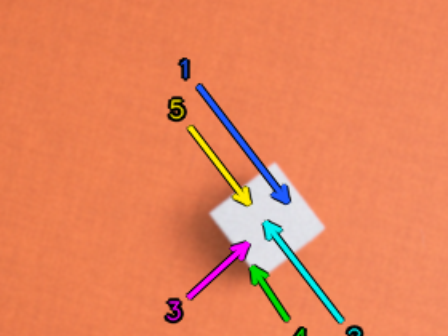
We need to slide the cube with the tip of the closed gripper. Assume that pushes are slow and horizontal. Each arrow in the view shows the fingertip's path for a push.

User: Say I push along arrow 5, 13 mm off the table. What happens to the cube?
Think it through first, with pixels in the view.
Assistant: The push goes from (190, 128) to (248, 202).
In the view, it goes mostly down.
The center of mass is at (267, 224).
The push's line passes through the center of mass.
Pushing down, through the center of mass, slides it with almost no turn.
Answer: It slides along with almost no turn.
